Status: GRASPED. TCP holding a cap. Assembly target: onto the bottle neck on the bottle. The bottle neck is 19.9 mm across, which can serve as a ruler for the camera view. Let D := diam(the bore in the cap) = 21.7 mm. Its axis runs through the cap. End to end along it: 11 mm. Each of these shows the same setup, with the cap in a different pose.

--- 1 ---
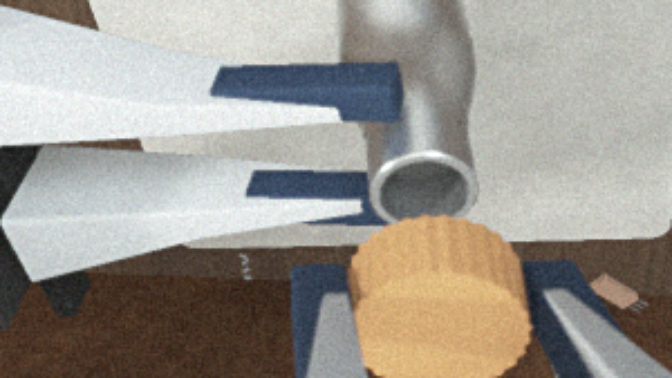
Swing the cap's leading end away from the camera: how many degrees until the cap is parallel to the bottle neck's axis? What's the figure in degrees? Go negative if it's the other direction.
-2
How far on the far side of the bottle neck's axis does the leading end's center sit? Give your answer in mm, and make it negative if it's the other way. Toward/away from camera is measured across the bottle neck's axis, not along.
-5.9
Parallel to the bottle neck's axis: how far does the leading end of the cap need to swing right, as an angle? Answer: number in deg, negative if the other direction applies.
-2
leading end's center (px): [434, 276]
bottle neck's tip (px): [423, 194]
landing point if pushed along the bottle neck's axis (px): [419, 170]

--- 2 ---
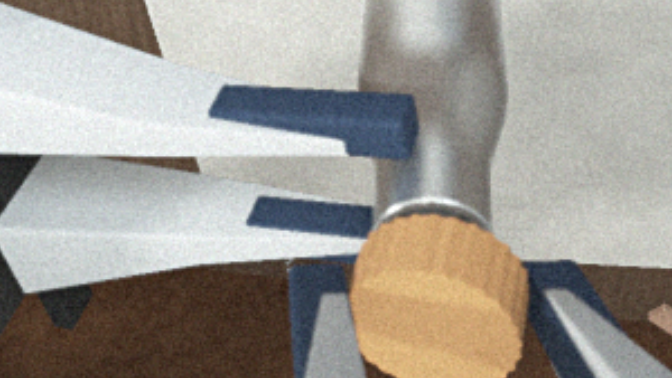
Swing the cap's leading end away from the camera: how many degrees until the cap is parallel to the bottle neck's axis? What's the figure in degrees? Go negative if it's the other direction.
-2
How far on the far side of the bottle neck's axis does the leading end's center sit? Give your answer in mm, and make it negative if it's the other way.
1.0
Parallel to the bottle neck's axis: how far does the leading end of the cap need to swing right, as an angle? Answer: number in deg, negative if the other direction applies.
-10
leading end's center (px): [442, 277]
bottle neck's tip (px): [432, 242]
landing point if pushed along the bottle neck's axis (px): [441, 246]

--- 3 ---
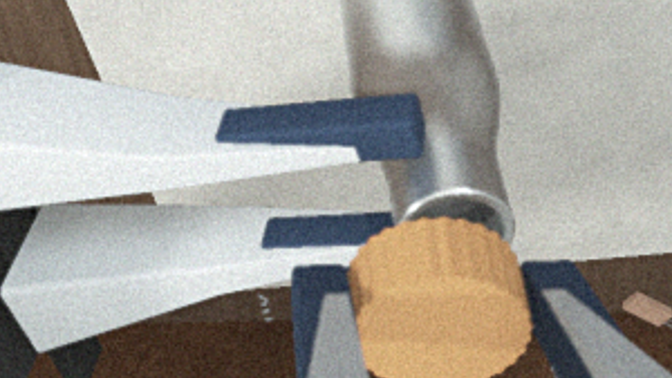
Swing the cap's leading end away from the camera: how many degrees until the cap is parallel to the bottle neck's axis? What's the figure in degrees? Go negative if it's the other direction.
2
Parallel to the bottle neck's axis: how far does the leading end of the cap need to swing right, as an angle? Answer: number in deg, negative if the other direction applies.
-2
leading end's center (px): [432, 276]
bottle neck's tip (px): [455, 234]
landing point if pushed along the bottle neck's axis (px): [424, 236]

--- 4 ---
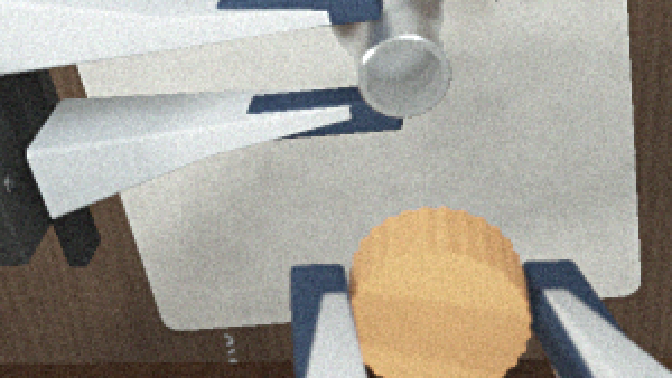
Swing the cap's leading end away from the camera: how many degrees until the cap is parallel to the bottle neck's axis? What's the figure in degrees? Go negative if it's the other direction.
-4
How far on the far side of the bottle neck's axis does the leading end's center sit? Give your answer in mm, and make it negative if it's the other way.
1.8
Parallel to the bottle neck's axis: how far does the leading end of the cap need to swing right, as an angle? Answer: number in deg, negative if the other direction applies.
-7
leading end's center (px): [435, 278]
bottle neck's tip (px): [404, 78]
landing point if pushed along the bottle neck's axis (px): [390, 89]

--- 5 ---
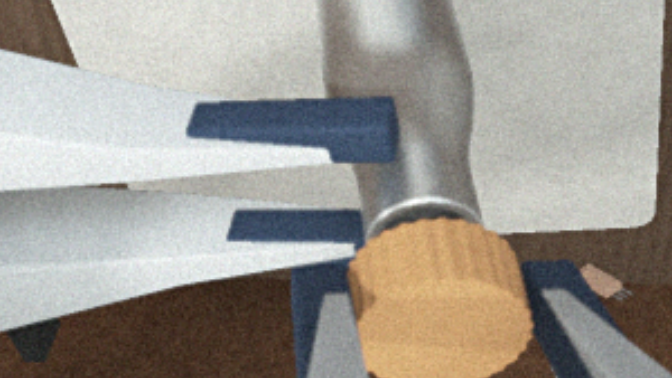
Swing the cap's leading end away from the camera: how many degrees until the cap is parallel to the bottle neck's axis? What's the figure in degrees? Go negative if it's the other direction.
0
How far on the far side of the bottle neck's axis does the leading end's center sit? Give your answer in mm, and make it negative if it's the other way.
0.0
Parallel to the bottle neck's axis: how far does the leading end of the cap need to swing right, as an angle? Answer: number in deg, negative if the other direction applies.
0
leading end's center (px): [431, 276]
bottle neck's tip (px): [425, 241]
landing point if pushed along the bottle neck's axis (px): [425, 241]

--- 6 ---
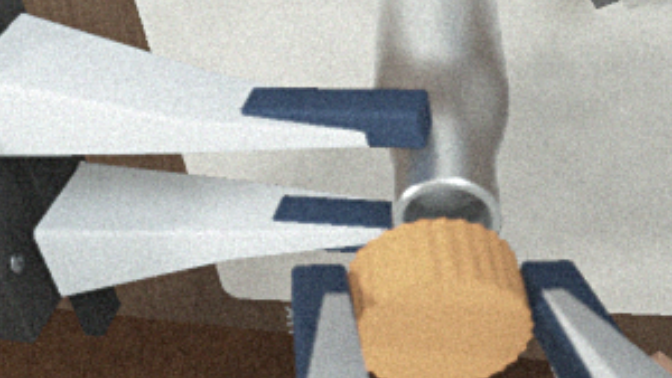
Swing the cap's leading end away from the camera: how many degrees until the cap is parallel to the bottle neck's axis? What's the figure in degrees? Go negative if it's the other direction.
6
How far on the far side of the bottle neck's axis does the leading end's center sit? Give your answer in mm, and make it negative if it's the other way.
-8.7
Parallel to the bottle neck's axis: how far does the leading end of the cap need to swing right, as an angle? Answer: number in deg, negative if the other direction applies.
6
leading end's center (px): [431, 276]
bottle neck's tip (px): [446, 222]
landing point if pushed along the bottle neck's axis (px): [428, 185]
